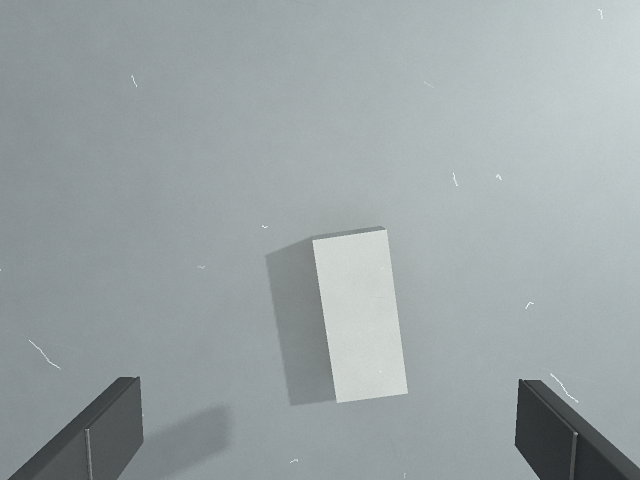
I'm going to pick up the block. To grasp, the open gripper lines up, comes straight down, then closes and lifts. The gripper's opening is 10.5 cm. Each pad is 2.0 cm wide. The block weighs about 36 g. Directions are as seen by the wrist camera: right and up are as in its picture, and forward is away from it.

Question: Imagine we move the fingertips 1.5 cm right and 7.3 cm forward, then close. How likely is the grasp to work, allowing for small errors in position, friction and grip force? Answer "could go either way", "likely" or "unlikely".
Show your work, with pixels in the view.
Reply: Open fingertips: [243, 345] and [473, 346]
Their height above the table: 0.8 cm
Way in: clear.
The fingers overlap it by 1.0 cm from their tips.
Width at the pads: 3.3 cm
Once gripped, the pads press on it head-on.
Weight: about 36 g
Center of mass: [359, 312], 1.6 cm horizontally from the middle of where it's gripped
The pads can hold that.
Answer: likely

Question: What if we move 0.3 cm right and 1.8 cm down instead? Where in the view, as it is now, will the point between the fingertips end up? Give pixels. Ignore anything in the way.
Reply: [337, 475]

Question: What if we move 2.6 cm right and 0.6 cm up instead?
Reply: [422, 390]
